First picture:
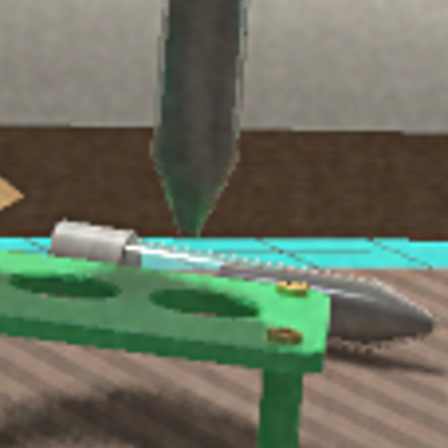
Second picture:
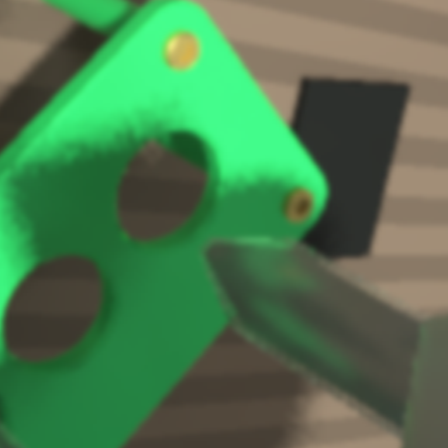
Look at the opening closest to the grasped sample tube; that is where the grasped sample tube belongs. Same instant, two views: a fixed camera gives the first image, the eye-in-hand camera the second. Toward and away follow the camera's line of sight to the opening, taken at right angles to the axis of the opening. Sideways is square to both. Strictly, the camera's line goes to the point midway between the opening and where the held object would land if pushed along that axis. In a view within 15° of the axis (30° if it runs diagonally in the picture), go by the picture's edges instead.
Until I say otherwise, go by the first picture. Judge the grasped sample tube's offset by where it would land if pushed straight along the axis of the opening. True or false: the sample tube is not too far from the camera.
True
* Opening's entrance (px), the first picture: (206, 303)
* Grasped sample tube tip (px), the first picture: (188, 233)
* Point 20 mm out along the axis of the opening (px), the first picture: (216, 163)
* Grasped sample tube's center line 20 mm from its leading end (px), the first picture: (198, 92)
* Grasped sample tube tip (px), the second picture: (210, 249)
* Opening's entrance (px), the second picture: (172, 192)
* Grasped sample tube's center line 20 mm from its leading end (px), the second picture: (325, 323)
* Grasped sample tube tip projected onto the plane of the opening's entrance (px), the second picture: (161, 217)
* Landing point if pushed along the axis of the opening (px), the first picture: (183, 302)

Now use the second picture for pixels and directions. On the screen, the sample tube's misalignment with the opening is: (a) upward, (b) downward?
(b) downward
